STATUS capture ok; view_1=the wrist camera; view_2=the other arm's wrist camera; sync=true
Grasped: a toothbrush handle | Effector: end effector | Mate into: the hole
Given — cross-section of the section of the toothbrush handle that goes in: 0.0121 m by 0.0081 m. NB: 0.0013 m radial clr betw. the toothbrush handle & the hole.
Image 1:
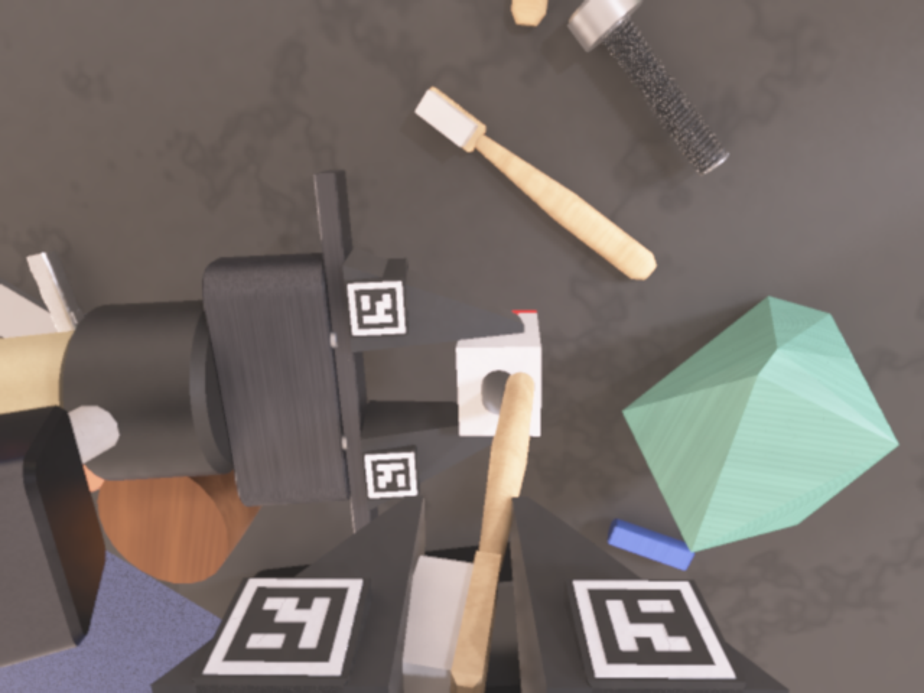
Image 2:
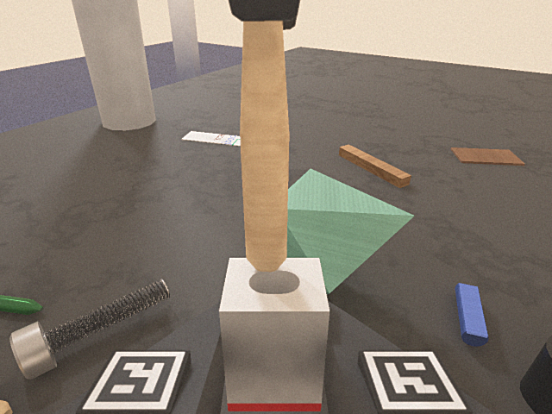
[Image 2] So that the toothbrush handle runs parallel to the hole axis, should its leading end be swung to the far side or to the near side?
Near side

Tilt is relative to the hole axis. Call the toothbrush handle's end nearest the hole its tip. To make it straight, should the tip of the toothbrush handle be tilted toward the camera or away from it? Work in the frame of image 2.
The tip should be tilted 4° toward the camera.

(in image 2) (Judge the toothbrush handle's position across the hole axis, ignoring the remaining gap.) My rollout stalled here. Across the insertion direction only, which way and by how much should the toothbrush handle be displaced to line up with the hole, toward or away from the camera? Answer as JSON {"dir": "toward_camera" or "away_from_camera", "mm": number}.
{"dir": "toward_camera", "mm": 6.6}

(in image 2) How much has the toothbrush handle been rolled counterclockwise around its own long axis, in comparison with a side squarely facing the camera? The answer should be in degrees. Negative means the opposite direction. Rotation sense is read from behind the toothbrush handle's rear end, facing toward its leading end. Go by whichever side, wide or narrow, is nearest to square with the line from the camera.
-7

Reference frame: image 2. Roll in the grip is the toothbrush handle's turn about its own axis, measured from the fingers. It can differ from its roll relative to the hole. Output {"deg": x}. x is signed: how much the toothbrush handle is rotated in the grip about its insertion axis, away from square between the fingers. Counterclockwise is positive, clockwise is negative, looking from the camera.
{"deg": -3}

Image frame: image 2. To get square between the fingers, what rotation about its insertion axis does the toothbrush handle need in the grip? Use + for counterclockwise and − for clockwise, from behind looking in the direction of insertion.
3°

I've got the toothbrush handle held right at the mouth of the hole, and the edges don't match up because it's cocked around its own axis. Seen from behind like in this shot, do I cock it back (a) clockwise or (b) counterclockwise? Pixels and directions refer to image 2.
b

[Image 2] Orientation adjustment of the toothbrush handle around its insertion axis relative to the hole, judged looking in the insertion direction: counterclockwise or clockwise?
counterclockwise

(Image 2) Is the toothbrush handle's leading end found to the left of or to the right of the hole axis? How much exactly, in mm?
Left, 2.3 mm

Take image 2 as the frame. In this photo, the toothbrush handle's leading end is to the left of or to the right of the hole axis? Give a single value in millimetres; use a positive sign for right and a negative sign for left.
-2.3
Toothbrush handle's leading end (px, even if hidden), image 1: (521, 386)
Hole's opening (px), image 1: (499, 392)
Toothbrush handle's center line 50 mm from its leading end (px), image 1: (505, 473)
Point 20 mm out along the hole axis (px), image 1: (497, 422)
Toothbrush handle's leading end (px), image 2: (266, 266)
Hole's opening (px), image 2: (274, 281)
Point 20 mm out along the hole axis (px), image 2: (274, 220)
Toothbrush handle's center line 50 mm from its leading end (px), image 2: (263, 98)
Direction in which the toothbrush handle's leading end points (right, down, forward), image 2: [0.00, 0.86, 0.52]
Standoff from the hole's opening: 0.7 mm
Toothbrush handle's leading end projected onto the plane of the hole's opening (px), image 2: (266, 268)
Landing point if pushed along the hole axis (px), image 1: (521, 385)

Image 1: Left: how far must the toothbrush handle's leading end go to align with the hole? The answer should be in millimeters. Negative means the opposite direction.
6.5

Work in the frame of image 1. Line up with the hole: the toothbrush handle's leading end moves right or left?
Left
